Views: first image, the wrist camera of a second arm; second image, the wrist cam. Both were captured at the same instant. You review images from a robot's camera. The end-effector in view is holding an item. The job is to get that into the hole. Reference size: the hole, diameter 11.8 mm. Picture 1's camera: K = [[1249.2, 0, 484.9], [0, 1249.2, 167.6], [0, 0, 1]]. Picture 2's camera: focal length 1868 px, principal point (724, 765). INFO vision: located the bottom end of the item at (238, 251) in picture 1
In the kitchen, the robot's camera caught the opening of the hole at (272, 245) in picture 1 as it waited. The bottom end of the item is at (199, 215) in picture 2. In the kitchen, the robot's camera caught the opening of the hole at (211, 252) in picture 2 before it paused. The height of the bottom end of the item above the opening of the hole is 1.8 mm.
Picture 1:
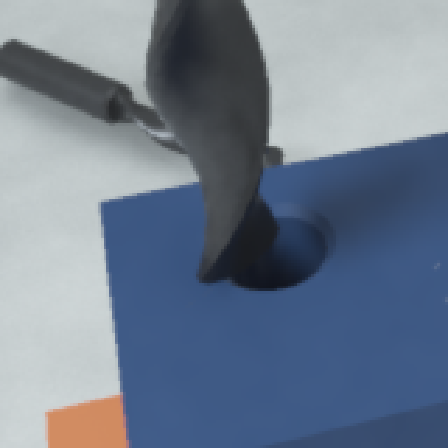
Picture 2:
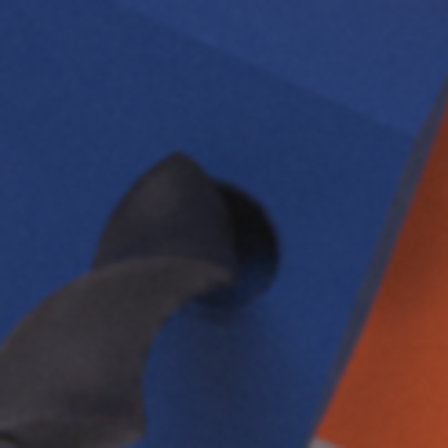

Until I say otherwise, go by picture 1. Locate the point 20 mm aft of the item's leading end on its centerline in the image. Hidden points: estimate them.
(211, 103)

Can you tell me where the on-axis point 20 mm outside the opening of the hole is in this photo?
(249, 101)

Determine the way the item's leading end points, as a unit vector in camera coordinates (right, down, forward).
[0.00, 0.76, 0.65]

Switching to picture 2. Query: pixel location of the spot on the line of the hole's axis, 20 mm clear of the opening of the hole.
(149, 344)

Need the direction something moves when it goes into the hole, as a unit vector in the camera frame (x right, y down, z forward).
[0.03, -0.60, 0.80]

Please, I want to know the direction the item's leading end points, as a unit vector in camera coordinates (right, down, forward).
[0.03, -0.60, 0.80]

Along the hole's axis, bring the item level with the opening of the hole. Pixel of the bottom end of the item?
(204, 207)

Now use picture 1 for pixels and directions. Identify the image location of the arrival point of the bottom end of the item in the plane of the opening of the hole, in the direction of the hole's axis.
(241, 262)

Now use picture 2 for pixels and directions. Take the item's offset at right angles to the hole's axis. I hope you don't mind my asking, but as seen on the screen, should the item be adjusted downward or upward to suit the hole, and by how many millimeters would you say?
Downward, 4 mm

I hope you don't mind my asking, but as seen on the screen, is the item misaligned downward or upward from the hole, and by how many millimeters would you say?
Upward, 4 mm
